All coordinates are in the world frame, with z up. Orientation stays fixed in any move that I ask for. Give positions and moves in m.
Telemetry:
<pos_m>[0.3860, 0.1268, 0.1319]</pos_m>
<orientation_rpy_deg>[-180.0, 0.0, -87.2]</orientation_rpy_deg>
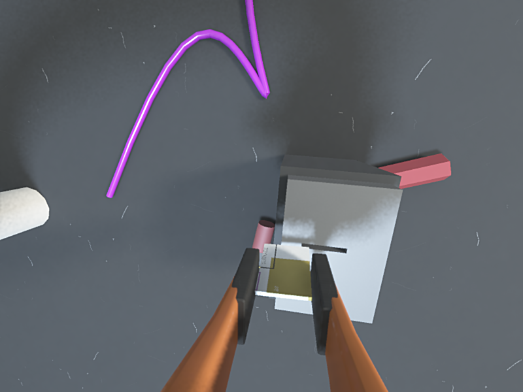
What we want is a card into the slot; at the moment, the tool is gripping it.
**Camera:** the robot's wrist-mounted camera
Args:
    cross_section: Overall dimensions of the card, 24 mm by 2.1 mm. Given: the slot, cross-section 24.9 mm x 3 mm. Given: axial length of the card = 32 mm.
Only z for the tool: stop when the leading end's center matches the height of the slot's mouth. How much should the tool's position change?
[0.0000, 0.0000, -0.0042]

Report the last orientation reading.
[-180.0, 0.0, -87.2]
